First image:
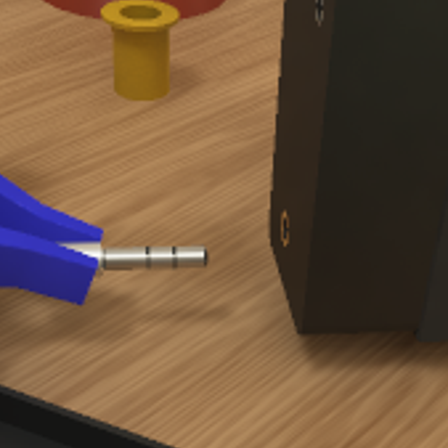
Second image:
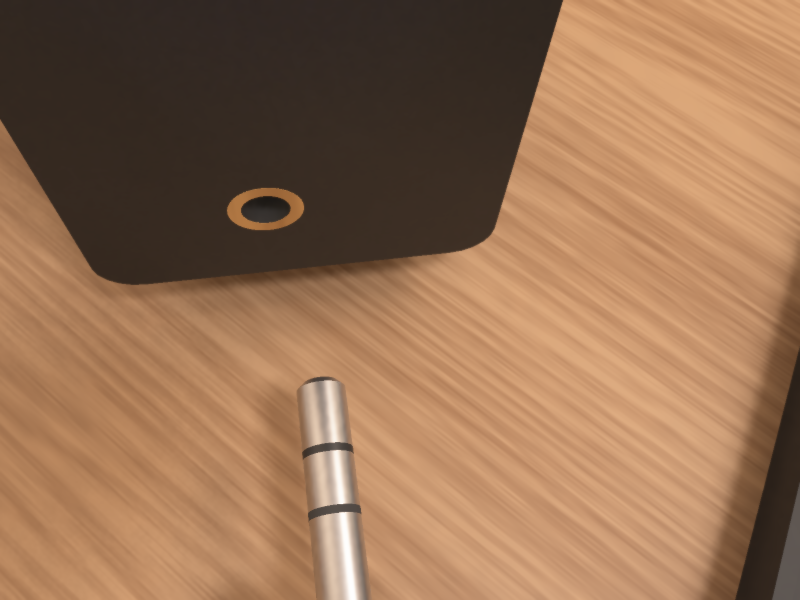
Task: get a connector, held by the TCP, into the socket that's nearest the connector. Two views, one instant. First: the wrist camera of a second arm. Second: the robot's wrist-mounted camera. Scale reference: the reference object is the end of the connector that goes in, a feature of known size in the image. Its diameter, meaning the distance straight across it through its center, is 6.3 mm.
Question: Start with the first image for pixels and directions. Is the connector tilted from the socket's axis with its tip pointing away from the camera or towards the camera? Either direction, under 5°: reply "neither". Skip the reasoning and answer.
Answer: neither
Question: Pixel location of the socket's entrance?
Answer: [285, 228]
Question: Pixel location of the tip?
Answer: [206, 256]
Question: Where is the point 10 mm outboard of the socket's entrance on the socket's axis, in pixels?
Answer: [251, 229]
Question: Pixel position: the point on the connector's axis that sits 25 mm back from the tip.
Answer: [119, 258]
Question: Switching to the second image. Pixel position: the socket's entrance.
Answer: [265, 209]
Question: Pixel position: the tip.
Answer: [320, 382]
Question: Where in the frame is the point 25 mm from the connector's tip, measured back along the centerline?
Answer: [342, 583]
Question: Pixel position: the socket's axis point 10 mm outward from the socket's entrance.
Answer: [271, 274]
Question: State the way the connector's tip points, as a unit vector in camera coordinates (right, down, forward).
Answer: [-0.15, -0.89, 0.43]
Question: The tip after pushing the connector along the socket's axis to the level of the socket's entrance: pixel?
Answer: [303, 228]
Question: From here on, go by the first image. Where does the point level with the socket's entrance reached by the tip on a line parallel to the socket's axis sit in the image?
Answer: [286, 254]
